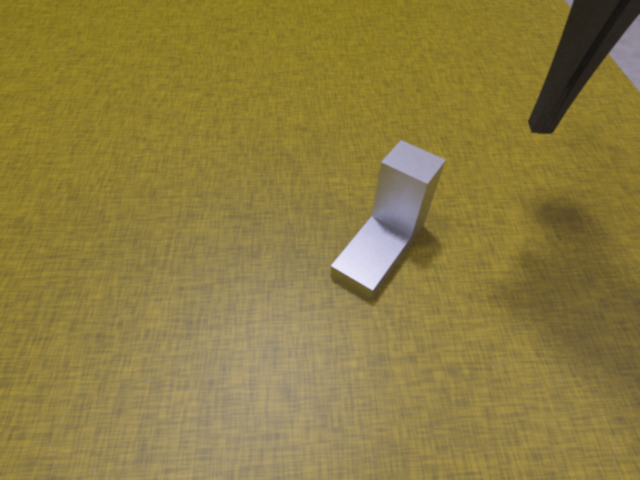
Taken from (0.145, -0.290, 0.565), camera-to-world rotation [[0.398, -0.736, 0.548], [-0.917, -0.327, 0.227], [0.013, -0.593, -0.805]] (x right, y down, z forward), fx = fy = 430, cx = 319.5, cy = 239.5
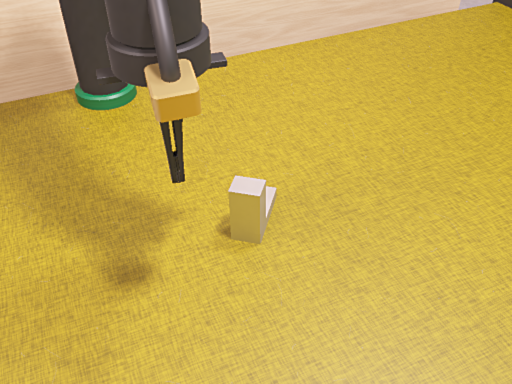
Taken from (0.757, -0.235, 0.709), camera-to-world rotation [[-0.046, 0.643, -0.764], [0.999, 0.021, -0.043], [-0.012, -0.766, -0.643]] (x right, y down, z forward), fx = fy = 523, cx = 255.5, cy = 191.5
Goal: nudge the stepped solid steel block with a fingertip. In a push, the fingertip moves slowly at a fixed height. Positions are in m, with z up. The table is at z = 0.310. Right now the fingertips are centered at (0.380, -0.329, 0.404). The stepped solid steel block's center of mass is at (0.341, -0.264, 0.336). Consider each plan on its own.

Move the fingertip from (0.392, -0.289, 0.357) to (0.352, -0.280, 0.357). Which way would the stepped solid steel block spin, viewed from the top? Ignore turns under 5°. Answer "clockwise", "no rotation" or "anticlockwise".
clockwise

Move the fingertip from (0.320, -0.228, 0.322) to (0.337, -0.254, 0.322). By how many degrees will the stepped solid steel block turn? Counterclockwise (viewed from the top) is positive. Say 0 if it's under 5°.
17

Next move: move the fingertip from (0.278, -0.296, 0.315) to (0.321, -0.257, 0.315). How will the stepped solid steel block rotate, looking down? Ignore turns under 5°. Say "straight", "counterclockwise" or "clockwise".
clockwise

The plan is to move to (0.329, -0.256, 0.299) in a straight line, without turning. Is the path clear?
No

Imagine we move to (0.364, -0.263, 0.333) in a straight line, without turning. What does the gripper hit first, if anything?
The stepped solid steel block

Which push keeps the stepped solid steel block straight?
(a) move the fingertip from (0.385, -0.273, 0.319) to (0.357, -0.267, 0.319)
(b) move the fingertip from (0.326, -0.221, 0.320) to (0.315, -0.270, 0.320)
(a)
